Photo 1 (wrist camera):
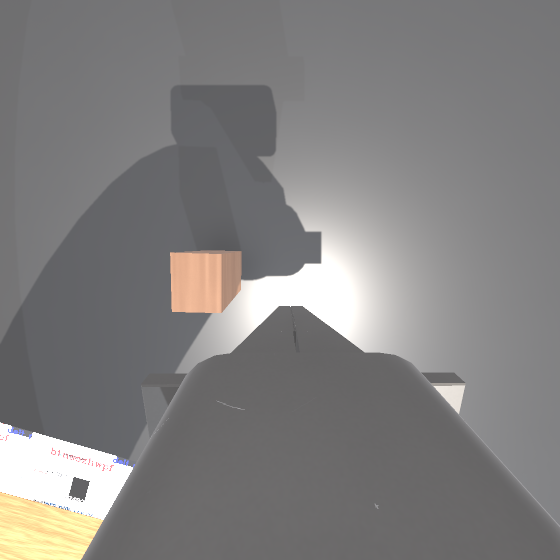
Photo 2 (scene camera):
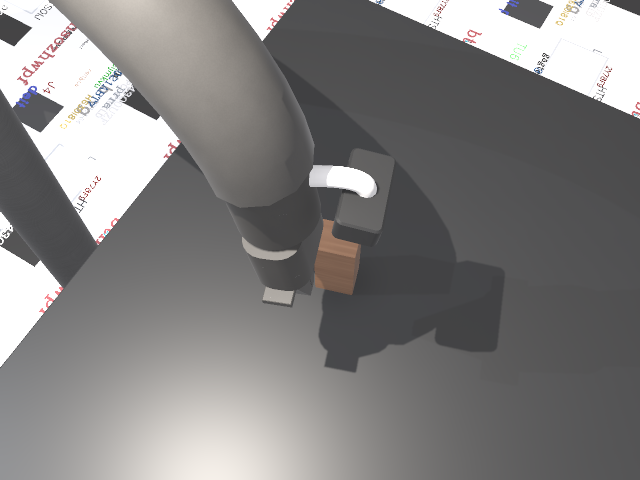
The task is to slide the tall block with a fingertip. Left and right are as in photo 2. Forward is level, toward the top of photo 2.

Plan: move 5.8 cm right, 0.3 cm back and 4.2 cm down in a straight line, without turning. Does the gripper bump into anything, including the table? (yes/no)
no
